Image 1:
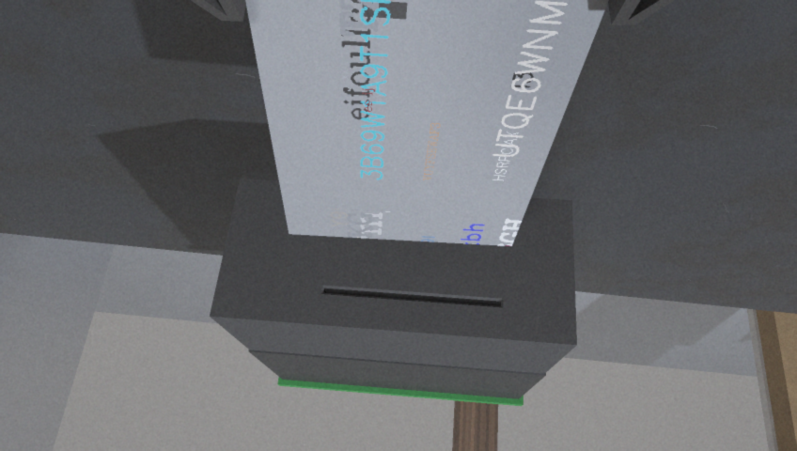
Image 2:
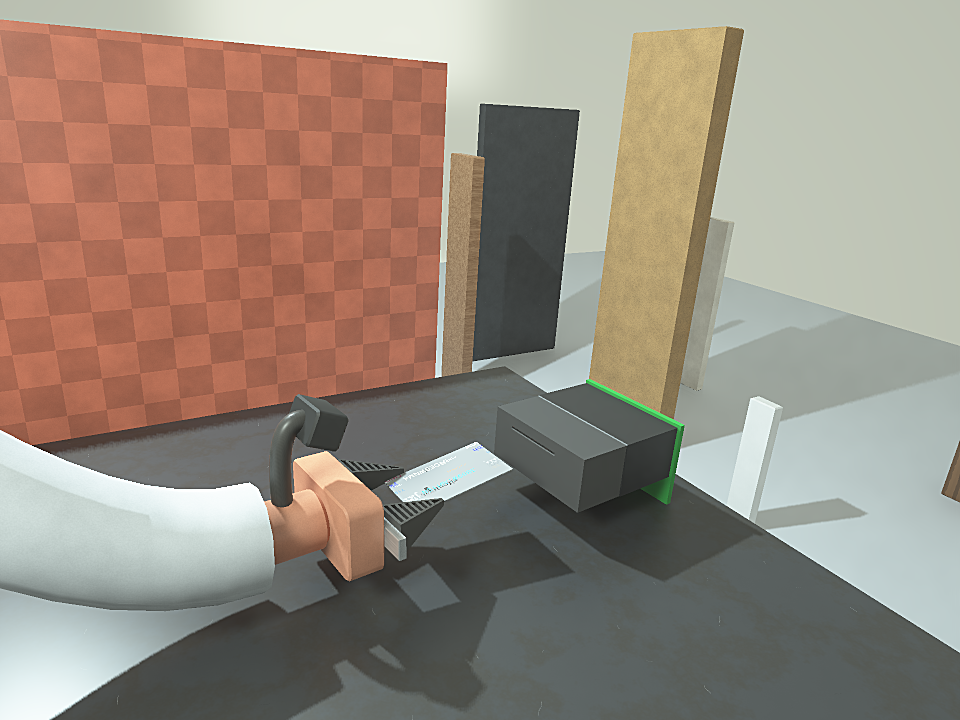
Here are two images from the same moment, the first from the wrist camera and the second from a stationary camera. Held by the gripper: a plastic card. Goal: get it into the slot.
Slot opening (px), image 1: (411, 296)
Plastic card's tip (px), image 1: (401, 239)
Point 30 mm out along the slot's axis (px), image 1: (411, 262)
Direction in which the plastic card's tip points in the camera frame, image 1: [-0.06, 0.56, 0.83]
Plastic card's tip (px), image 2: (494, 455)
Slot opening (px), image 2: (532, 440)
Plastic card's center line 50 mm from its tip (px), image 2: (440, 479)
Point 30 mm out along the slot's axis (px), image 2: (504, 448)
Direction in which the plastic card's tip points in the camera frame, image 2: [0.84, -0.31, 0.45]
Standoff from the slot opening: 42.3 mm
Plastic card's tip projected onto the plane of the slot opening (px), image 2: (534, 442)
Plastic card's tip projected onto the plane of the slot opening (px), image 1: (404, 291)
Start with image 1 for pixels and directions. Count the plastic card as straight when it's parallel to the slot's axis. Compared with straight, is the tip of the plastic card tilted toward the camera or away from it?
The tip is tilted 9.9° toward the camera.
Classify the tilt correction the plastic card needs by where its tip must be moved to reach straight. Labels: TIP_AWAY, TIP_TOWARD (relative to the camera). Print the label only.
TIP_AWAY
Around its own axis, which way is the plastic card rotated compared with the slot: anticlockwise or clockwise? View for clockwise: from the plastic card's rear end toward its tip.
Anticlockwise
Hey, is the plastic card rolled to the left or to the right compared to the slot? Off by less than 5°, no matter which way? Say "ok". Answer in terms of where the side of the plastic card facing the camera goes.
ok
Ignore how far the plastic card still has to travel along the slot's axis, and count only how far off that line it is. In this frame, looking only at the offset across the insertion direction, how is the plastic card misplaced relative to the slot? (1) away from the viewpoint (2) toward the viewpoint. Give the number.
1
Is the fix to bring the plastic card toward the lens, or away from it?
Toward the lens, 1.5 mm.
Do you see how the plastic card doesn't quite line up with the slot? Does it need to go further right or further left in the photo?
It needs to go further right.
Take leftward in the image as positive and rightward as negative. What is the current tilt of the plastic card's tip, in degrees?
4.7°
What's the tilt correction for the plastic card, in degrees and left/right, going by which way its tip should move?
4.7° right
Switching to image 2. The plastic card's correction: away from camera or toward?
Away from the camera.
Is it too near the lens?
Yes
